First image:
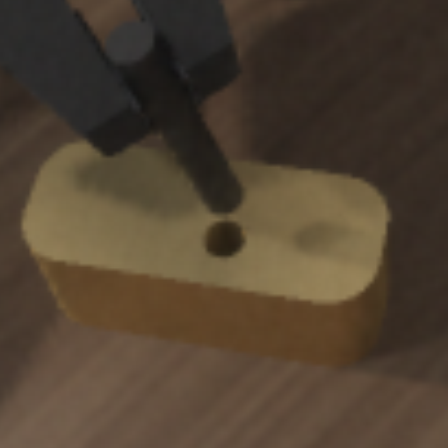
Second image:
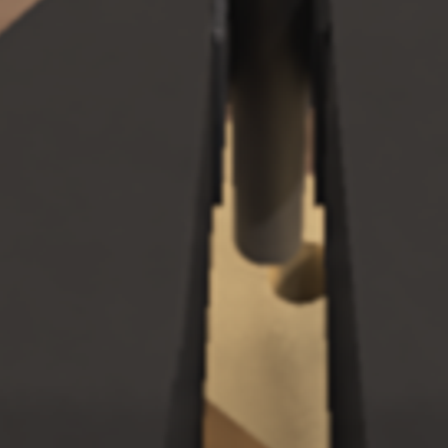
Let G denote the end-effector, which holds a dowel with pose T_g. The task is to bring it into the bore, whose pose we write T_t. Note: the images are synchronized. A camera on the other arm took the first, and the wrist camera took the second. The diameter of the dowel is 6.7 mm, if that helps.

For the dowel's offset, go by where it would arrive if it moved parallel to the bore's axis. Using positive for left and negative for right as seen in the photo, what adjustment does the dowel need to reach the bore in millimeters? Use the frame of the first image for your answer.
+1 mm
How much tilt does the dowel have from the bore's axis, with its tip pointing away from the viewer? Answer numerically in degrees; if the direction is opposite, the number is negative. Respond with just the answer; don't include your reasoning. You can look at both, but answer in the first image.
2.5
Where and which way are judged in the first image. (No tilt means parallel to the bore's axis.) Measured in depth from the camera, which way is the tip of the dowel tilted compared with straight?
Away from the camera
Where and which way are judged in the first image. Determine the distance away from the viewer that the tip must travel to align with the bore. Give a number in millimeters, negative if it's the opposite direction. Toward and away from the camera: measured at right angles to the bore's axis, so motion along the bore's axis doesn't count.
-2
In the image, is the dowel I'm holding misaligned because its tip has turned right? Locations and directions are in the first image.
Yes
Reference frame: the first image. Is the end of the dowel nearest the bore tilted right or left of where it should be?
right
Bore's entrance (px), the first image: (224, 239)
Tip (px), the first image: (223, 196)
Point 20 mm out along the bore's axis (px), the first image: (208, 173)
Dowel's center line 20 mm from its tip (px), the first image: (186, 135)
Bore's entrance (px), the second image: (302, 272)
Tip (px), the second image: (268, 235)
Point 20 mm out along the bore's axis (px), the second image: (270, 163)
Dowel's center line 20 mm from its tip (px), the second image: (269, 116)
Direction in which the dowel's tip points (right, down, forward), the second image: [-0.01, 0.65, 0.76]
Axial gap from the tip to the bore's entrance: 10 mm
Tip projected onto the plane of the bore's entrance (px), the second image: (284, 286)
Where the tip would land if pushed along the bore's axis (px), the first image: (230, 227)
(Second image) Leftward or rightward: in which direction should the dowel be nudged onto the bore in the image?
Rightward
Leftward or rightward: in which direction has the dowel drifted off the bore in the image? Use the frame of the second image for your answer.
Leftward
